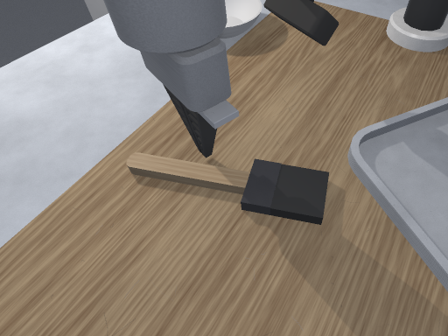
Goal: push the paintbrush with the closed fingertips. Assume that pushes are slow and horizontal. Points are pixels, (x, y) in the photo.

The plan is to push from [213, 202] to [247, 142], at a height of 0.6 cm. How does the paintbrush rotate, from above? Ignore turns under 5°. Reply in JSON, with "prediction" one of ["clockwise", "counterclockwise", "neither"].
{"prediction": "clockwise"}
